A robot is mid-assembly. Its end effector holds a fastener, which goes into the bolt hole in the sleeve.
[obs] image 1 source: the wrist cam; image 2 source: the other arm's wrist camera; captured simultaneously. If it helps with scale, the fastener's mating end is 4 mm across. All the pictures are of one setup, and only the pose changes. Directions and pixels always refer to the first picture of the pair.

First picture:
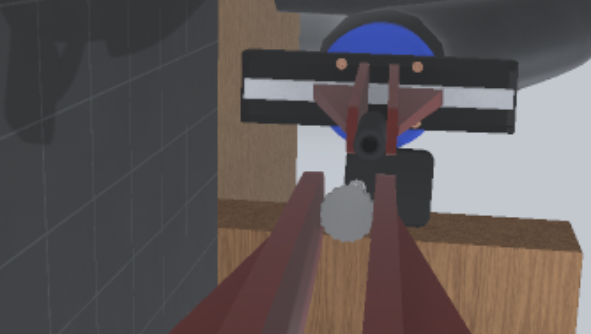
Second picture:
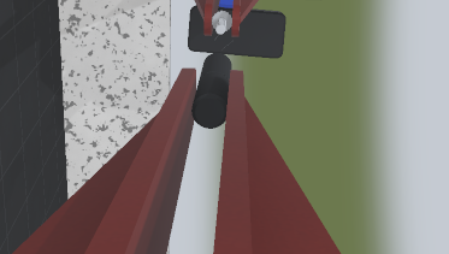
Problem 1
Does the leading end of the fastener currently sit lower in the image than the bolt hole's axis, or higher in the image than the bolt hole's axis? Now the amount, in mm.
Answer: 0.7 mm lower
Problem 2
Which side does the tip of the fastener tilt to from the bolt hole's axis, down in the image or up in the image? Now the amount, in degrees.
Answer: 4 degrees down
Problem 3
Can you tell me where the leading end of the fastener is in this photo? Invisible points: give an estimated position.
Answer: [356, 188]
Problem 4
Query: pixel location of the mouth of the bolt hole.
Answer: [369, 145]

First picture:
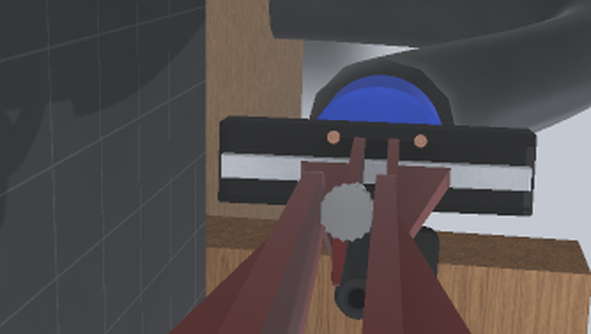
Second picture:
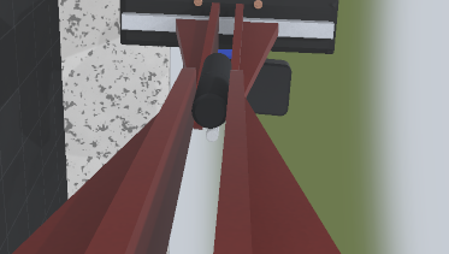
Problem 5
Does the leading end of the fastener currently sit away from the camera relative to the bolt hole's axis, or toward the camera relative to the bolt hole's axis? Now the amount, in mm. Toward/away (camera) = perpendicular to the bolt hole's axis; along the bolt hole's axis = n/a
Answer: 23.0 mm toward
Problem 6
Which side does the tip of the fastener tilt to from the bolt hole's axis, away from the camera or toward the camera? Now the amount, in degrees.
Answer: 6 degrees away
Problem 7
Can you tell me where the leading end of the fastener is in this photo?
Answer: [357, 192]
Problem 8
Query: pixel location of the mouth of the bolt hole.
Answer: [357, 299]

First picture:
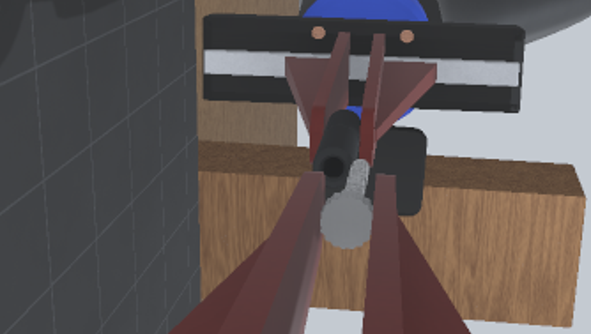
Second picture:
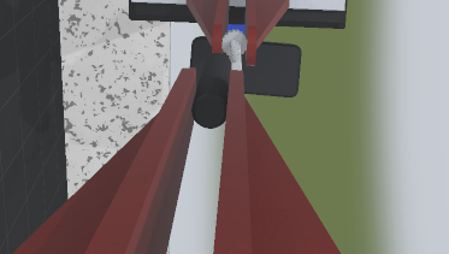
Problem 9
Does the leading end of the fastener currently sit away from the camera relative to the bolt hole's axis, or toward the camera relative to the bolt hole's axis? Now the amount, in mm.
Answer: 1.5 mm toward
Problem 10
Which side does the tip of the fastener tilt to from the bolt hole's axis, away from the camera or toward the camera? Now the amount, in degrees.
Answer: 2 degrees toward
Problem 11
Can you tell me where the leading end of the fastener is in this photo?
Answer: [360, 167]
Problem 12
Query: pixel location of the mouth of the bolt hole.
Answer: [333, 168]

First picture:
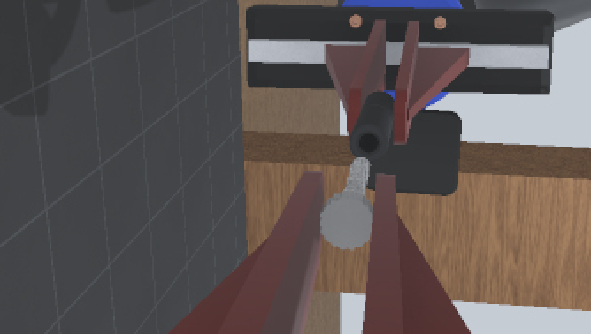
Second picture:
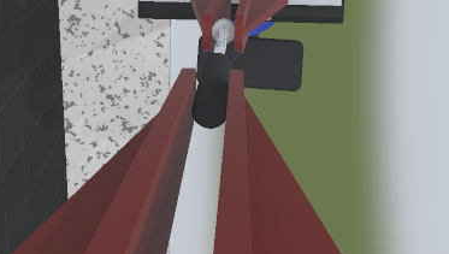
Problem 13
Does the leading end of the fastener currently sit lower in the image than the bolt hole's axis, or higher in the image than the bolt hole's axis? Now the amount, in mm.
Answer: 0.1 mm lower
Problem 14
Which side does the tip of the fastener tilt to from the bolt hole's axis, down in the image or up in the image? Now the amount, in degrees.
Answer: 2 degrees up
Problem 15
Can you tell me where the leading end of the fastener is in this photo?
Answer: [361, 165]
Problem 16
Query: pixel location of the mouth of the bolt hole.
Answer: [368, 143]
